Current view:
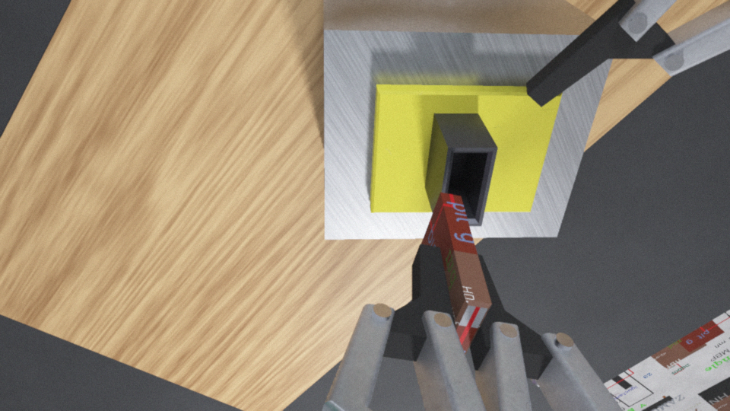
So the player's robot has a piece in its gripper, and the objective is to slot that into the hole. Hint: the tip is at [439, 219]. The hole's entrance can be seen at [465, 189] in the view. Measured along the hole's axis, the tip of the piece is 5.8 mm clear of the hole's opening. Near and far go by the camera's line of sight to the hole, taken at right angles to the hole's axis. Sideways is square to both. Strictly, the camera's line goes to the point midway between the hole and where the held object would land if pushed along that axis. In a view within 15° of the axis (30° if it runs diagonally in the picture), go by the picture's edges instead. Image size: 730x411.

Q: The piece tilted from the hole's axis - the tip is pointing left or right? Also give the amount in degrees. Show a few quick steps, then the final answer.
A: Tip at [439, 219]
30 mm back along its center line: [452, 281]
If it were straight, that would be at [459, 281]
The difference has a component of 5.7 px left
At about 3.51 px/mm, that's 5.7 / 3.51 = 1.6 mm
Its tail end leans asin(1.6 / 30) = 3° that way, so its tip points right
=> right, 3 deg
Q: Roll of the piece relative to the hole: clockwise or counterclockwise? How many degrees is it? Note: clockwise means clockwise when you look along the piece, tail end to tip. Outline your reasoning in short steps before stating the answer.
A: Across its tip, its midline runs from [432, 218] to [446, 221]
Matched to the hole, that would run from [432, 219] to [447, 219]
So it's rolled about 11° clockwise
=> clockwise, 11 deg
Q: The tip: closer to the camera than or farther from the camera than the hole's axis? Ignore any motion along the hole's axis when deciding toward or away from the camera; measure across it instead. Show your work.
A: Tip at [439, 219], hole at [465, 189]
Gap along the axis ≈ 5.8 mm
Pushed straight in, it lands at [436, 209]
Its miss has a component of 9.8 px farther from the camera
Scale that way ≈ 2.38 px/mm
Offset = 9.8 / 2.38 = 4.1 mm
=> farther
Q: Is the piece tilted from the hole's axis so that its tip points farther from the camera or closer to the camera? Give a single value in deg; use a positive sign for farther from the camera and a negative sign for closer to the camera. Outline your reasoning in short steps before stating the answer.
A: If it were straight, the piece would be seen about 38° from end-on
It's seen about 37° from end-on
Its tail end leans 38 - 37 = 1° closer to the camera, so its tip points farther from the camera
=> 1
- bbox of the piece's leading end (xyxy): [423, 193, 456, 244]
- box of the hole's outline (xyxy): [444, 154, 489, 221]
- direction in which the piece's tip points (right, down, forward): [-0.01, -0.57, 0.82]
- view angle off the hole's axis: 36 deg
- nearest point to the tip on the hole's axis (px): [469, 198]
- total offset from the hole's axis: 12.2 mm
